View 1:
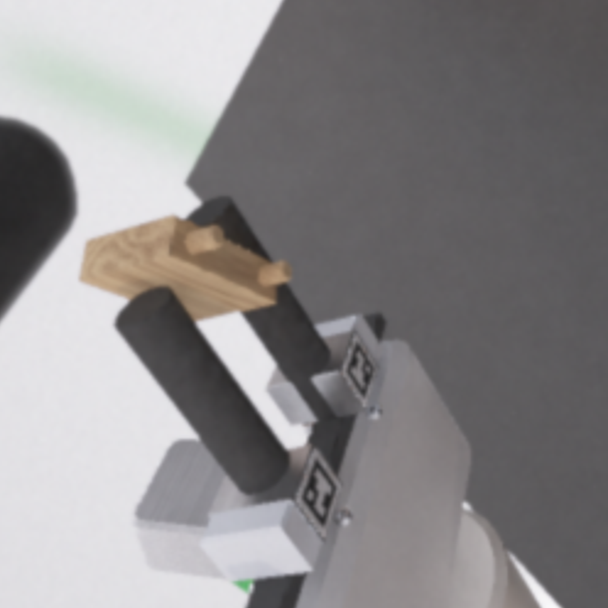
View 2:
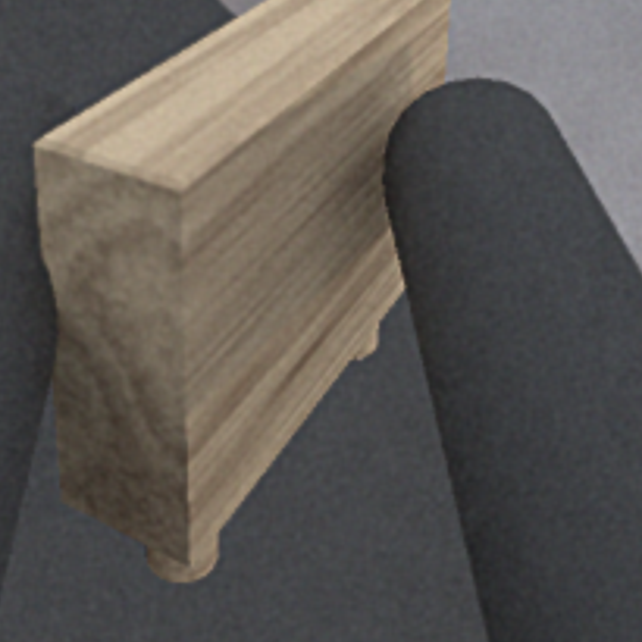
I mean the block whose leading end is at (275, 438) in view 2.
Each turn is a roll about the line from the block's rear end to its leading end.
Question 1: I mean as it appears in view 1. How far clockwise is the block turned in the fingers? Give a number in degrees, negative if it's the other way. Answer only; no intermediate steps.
-31
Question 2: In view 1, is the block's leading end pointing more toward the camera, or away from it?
toward
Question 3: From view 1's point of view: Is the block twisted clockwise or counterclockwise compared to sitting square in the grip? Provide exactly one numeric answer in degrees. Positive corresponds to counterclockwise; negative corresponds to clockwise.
31
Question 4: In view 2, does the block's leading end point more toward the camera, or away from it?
away
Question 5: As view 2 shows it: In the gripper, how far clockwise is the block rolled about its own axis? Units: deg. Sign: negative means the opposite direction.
31
